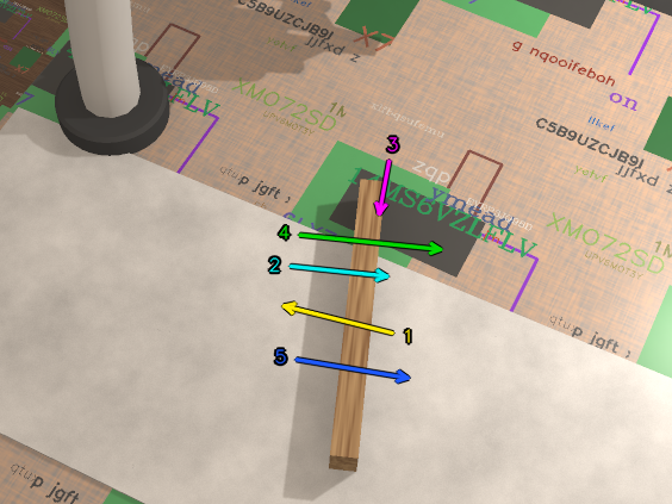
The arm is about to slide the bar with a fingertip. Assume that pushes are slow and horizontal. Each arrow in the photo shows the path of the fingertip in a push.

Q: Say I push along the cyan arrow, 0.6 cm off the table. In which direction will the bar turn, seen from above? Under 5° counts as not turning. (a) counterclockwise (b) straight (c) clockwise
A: c
